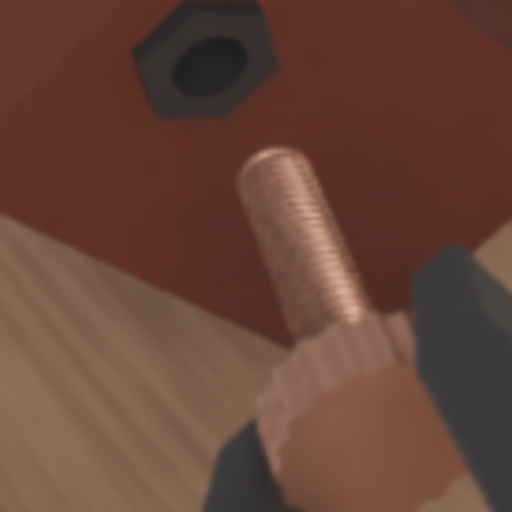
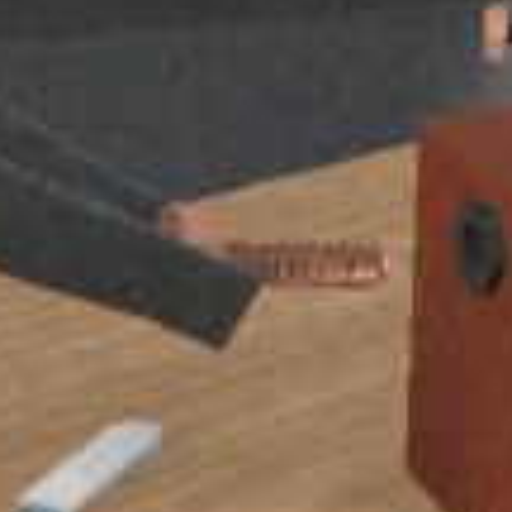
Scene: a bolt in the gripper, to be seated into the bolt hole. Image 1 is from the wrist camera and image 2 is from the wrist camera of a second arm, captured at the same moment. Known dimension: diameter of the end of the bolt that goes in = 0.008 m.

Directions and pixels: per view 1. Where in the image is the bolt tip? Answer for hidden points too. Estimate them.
[274, 177]
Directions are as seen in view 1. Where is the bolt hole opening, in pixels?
[210, 67]
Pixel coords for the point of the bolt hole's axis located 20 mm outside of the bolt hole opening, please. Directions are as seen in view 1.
[272, 192]
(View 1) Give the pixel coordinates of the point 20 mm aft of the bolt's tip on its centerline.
[325, 305]
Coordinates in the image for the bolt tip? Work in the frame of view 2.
[377, 266]
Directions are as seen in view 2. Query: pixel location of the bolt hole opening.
[472, 248]
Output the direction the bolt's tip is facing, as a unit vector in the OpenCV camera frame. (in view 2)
[0.93, 0.03, 0.36]
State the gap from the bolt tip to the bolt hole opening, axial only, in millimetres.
18.2 mm
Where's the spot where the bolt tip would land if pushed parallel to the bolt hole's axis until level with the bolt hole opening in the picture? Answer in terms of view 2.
[474, 251]
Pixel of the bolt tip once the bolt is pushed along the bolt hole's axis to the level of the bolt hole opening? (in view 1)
[217, 64]
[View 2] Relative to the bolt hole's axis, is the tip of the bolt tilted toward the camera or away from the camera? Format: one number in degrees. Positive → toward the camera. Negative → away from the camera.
-5
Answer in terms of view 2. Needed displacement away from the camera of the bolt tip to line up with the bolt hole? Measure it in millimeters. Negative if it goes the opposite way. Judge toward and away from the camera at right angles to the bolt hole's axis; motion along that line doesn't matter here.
0.5
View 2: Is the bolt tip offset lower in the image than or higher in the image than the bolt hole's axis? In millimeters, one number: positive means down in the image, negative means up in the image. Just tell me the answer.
0.7
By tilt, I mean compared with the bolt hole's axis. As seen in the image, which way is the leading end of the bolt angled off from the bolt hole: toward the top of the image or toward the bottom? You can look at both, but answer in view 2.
bottom
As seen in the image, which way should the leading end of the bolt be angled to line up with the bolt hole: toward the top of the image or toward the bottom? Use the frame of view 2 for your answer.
top
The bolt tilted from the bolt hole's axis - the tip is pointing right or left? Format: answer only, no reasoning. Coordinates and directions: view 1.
Right
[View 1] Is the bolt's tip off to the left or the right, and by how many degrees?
The right, 3°
